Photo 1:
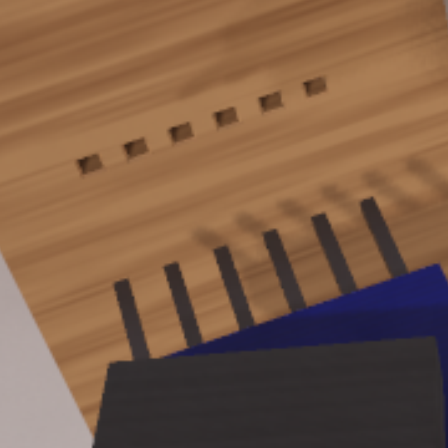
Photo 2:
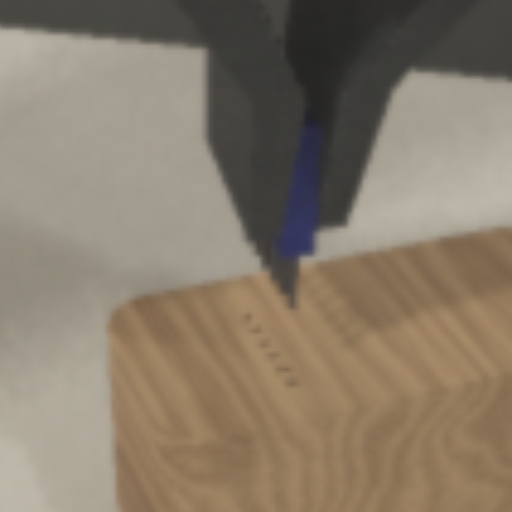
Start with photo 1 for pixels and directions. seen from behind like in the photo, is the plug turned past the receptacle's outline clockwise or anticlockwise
clockwise
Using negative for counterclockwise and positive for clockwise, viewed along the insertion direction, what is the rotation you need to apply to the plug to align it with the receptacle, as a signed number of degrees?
-2°
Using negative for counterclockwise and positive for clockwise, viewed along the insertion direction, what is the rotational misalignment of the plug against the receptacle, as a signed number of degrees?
+2°
